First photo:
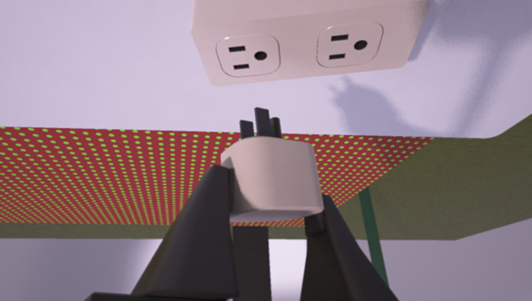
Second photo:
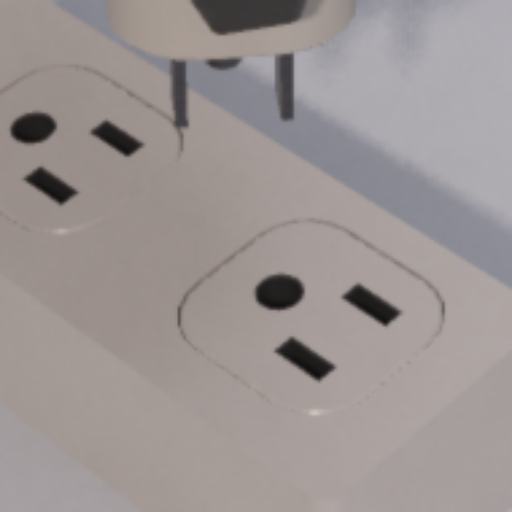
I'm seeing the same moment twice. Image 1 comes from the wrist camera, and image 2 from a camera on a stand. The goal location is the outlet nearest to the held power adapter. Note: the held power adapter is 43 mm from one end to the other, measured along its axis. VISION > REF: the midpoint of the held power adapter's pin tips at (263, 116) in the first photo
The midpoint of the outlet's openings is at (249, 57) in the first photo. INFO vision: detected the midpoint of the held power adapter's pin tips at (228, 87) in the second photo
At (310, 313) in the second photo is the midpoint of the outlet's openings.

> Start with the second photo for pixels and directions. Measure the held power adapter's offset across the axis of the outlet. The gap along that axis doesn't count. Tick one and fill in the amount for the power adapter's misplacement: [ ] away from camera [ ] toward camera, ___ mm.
Away from camera, 2 mm
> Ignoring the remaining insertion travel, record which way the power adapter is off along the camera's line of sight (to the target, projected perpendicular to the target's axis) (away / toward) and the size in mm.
Away, 2 mm
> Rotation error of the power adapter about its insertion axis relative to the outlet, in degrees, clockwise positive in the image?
+38
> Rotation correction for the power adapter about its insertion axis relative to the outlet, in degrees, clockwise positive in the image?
-38
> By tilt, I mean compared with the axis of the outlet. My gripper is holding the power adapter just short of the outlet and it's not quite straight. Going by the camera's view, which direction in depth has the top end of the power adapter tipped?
Away from the camera
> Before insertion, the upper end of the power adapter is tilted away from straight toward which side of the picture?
Right
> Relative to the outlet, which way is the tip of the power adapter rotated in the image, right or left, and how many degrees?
Left, 4 degrees
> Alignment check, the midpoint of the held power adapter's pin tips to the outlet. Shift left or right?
right
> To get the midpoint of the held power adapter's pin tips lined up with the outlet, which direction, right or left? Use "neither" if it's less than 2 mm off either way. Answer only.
right
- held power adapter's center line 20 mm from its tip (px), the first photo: (268, 159)
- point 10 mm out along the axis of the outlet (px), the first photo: (249, 72)
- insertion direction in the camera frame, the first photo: [-0.05, -0.89, 0.46]
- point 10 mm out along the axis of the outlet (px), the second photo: (305, 260)
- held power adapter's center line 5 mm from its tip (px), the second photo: (227, 53)
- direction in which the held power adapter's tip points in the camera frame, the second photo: [-0.01, 0.82, 0.57]
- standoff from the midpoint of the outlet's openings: 40 mm
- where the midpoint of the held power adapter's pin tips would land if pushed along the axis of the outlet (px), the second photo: (254, 310)
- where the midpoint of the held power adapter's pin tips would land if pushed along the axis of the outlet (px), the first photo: (259, 49)
